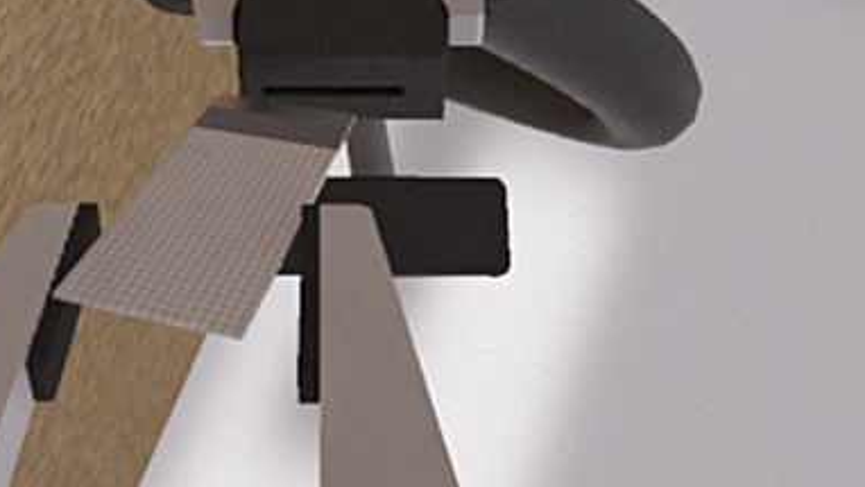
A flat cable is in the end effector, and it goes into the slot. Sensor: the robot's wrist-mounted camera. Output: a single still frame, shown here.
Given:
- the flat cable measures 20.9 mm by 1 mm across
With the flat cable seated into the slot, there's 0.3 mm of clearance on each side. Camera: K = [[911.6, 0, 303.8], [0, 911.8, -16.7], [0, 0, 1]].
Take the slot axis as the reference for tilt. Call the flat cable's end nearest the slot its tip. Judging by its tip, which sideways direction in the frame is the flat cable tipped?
Right

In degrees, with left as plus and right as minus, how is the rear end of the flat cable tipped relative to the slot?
+15.7°

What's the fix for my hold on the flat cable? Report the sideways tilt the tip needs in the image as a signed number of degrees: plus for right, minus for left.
-15.7°

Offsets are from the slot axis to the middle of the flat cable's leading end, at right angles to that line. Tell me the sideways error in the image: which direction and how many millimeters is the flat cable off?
Left, 7.0 mm

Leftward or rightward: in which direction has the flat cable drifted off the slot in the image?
Leftward

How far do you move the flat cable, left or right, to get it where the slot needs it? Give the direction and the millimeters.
7.0 mm right

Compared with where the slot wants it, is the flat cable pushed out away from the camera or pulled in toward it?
Pulled in

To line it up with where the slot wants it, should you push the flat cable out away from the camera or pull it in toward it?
Push out

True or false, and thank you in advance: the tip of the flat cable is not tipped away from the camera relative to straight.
False

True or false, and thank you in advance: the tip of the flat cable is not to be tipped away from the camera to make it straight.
True

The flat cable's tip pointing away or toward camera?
away
